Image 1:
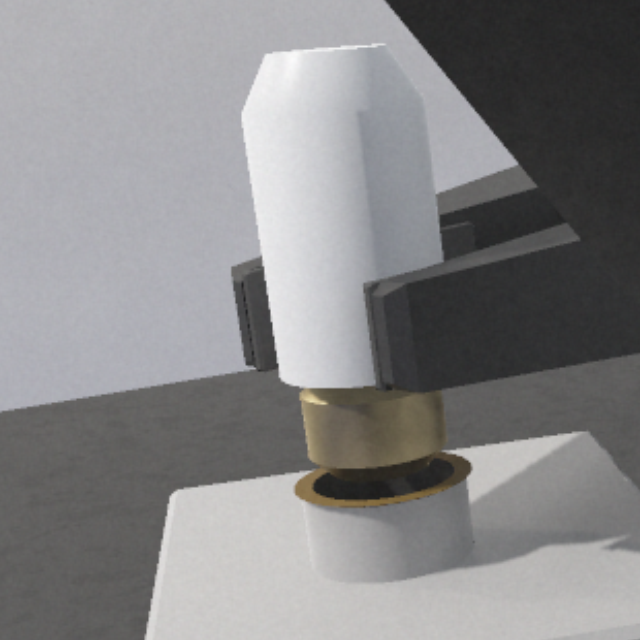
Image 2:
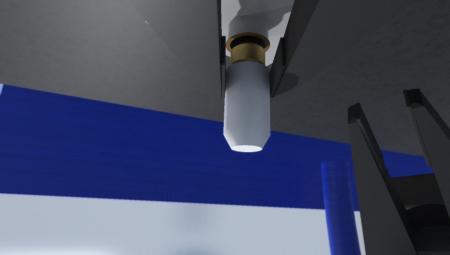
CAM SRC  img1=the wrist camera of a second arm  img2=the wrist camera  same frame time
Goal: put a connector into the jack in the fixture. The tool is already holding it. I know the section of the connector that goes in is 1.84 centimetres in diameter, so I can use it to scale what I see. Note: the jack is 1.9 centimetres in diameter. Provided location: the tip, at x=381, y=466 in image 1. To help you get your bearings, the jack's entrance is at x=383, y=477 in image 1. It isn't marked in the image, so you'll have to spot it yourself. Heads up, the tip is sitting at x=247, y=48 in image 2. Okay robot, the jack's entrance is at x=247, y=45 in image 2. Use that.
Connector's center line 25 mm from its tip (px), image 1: x=357, y=283
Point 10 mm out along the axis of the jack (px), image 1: x=374, y=406
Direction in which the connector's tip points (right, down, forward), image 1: [0.07, 0.96, 0.28]
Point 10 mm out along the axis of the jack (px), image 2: x=247, y=62
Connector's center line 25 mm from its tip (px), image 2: x=247, y=91
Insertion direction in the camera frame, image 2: [0.04, -0.96, 0.29]
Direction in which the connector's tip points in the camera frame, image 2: [0.04, -0.96, 0.29]
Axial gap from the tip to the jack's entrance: 1.6 mm
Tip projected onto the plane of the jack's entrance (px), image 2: x=247, y=45
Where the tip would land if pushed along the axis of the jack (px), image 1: x=383, y=477
